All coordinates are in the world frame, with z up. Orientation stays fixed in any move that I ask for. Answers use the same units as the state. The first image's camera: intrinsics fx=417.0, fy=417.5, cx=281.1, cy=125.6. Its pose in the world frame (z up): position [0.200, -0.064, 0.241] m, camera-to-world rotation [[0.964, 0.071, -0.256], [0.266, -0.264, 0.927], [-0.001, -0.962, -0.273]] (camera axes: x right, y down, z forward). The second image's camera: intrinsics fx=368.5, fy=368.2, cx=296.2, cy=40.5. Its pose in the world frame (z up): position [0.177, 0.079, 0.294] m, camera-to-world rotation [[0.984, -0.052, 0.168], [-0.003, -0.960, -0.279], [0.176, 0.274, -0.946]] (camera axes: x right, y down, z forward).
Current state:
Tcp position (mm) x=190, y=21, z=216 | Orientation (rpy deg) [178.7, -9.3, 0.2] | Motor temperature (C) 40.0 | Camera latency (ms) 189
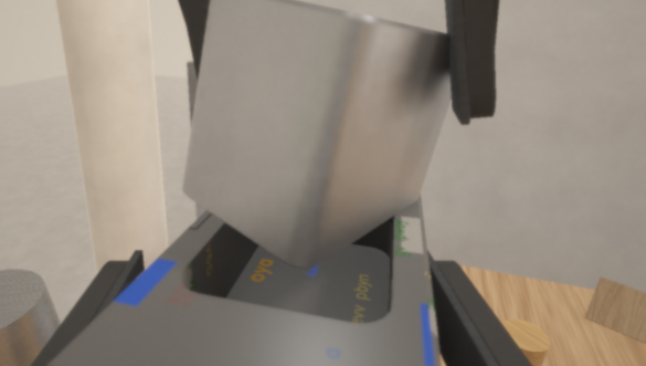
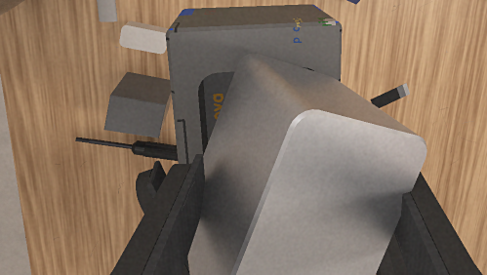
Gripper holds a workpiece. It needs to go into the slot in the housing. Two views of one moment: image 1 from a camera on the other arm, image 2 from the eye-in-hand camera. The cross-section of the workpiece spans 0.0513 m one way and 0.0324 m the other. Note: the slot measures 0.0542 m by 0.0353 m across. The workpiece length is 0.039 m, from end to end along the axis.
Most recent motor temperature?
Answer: 40.0 C
